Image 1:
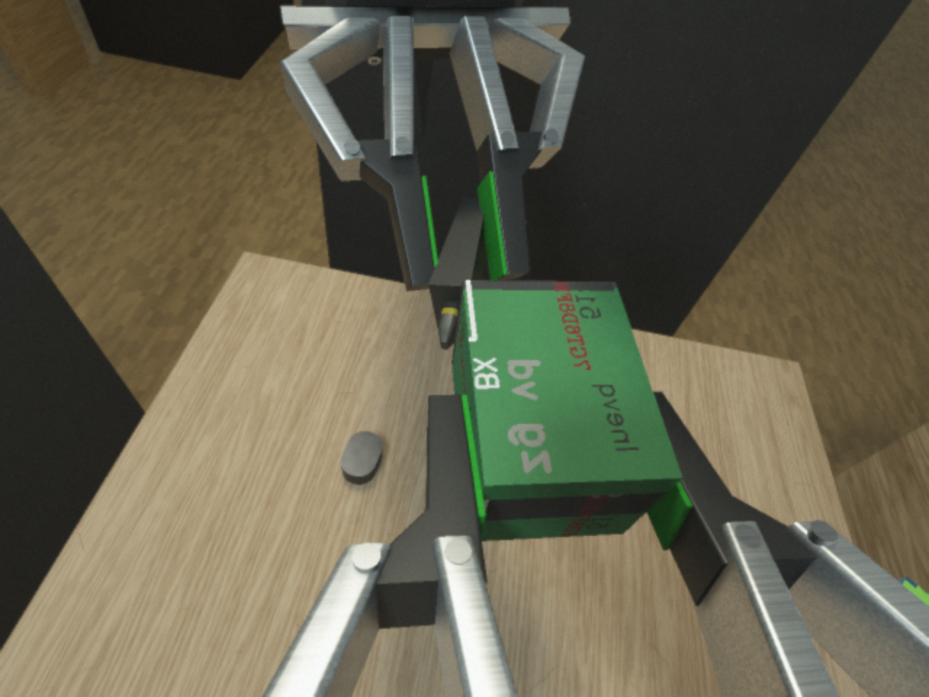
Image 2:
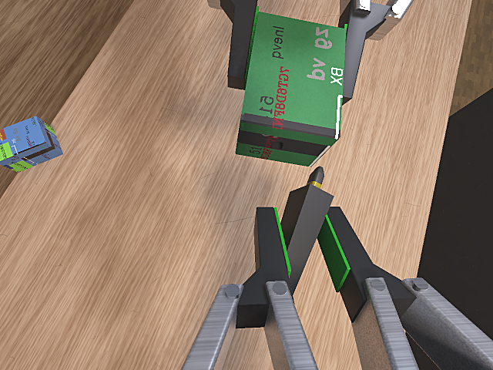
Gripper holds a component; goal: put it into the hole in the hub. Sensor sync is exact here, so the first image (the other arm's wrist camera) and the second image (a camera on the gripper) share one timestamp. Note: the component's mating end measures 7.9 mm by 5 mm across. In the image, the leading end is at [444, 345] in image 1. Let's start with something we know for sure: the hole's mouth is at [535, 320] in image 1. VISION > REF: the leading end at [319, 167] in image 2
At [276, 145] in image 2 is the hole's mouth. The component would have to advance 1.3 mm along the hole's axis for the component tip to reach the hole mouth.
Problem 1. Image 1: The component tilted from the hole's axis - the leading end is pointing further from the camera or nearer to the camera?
Nearer
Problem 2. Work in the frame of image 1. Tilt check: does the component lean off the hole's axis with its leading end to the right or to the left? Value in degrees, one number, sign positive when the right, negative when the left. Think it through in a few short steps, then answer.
Leading end at [444, 345]
50 mm back along its center line: [471, 235]
If it were straight, that would be at [436, 231]
The difference has a component of 34.6 px to the right
At about 2.85 px/mm, that's 34.6 / 2.85 = 12.1 mm
Its tail end leans asin(12.1 / 50) = 14° that way, so its leading end points to the left
Answer: -14
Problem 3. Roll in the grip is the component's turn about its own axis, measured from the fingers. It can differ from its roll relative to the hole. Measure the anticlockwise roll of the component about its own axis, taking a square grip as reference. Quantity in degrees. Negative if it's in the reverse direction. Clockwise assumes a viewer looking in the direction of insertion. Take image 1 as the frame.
-12
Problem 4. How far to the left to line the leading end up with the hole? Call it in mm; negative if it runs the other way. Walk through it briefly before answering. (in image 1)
Leading end at [444, 345], hole at [535, 320]
Gap along the axis ≈ 1.3 mm
Pushed straight in, it lands at [444, 349]
Its miss has a component of 93.7 px to the left
Scale that way ≈ 3.51 px/mm
Offset = 93.7 / 3.51 = 26.7 mm
Answer: -26.7
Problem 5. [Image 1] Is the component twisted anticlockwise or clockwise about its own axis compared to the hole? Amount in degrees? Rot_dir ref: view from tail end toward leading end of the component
11 degrees clockwise
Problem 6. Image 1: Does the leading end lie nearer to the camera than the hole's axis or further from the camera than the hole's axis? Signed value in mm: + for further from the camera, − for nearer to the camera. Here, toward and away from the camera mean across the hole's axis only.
7.9
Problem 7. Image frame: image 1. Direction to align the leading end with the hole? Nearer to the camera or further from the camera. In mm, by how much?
7.9 mm nearer
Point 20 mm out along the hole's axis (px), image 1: [524, 268]
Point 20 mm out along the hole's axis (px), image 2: [271, 189]
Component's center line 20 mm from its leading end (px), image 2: [306, 204]
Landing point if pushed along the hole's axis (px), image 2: [320, 165]
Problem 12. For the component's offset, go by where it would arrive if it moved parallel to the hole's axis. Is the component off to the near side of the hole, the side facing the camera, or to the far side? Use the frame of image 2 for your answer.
far
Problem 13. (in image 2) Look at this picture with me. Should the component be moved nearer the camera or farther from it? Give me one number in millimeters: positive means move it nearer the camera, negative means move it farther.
+18.9 mm
